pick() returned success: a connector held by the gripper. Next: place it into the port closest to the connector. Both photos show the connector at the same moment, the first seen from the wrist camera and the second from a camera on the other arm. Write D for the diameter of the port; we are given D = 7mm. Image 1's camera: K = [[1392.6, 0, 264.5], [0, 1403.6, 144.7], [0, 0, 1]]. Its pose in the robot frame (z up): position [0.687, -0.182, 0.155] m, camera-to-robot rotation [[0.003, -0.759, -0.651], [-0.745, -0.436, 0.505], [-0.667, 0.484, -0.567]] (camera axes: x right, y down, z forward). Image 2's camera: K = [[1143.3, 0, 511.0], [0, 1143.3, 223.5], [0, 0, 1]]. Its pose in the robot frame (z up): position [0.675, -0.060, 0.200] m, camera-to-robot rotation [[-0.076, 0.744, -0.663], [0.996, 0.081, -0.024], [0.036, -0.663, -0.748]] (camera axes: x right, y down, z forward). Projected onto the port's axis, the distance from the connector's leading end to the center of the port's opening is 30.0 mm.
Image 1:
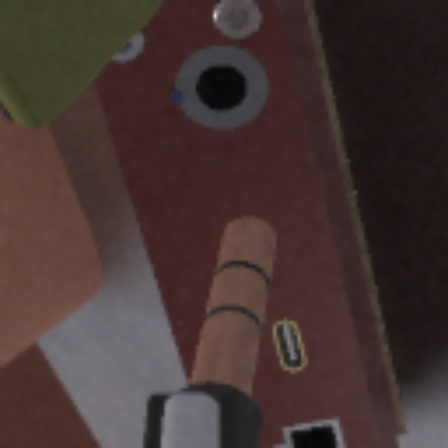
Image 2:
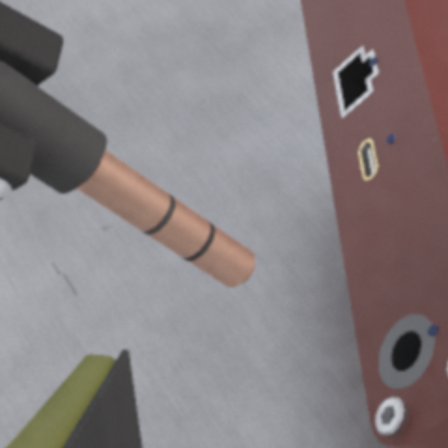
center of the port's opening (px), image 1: (221, 87)
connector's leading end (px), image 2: (243, 271)
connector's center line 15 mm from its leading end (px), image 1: (234, 318)

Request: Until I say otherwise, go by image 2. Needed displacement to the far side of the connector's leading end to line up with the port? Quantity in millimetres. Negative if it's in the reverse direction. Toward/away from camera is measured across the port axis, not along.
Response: -5.8

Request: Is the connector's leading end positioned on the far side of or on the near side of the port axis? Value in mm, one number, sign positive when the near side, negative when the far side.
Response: -5.8
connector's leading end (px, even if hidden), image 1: (251, 233)
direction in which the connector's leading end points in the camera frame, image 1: [0.11, -0.56, 0.82]

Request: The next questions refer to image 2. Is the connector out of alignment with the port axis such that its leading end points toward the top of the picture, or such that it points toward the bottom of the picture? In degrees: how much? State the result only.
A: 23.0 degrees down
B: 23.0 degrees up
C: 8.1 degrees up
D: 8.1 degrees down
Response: D
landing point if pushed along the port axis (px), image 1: (252, 114)
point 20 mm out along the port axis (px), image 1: (217, 161)

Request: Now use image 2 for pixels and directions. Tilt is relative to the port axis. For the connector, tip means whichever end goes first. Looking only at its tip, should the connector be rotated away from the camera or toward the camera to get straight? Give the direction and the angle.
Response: Toward the camera, 2.4°

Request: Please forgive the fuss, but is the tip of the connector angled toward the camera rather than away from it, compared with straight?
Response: No
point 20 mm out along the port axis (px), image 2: (312, 309)
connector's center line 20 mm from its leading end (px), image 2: (139, 201)
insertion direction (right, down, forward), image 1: [0.00, -0.49, 0.87]
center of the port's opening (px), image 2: (406, 351)
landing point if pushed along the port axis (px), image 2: (388, 336)

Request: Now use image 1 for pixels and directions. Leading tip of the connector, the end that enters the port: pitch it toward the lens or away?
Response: Away

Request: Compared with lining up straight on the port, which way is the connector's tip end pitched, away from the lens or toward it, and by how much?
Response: Toward the lens, 5.5°
